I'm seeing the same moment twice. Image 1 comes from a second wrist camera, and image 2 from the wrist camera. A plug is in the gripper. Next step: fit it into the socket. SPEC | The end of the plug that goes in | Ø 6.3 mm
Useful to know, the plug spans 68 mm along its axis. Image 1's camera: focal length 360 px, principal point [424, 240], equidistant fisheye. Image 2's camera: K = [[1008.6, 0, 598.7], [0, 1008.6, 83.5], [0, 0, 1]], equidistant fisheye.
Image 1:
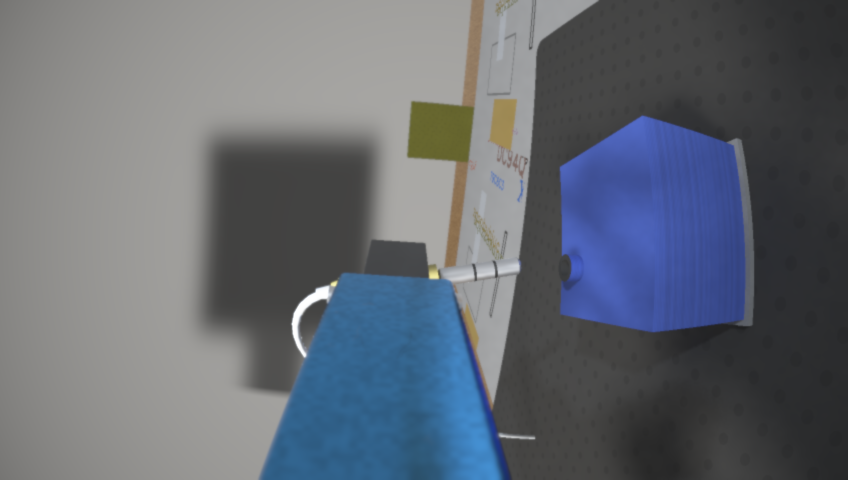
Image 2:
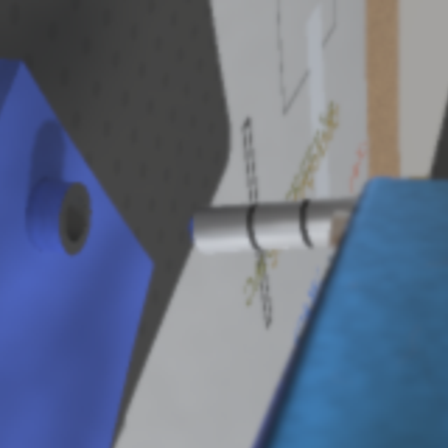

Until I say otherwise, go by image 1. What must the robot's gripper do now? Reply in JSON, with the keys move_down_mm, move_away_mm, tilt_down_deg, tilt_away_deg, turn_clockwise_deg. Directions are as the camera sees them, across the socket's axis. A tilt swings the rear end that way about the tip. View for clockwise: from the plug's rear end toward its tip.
{"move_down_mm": 0.5, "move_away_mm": -0.9, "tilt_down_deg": -10, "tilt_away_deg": -5, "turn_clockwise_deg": 0}
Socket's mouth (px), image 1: [564, 267]
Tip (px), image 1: [519, 265]
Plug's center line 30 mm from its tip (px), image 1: [437, 277]
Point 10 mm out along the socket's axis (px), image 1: [541, 267]
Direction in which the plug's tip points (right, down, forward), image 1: [0.99, -0.14, 0.03]
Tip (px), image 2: [196, 230]
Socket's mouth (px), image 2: [75, 218]
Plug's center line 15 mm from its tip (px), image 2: [297, 223]
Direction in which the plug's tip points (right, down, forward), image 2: [-0.99, 0.10, 0.06]
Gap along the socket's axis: 18.5 mm
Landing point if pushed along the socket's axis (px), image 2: [78, 215]
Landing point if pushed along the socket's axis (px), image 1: [563, 266]
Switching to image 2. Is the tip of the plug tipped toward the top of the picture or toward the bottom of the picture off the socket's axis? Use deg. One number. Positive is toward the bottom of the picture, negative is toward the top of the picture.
9
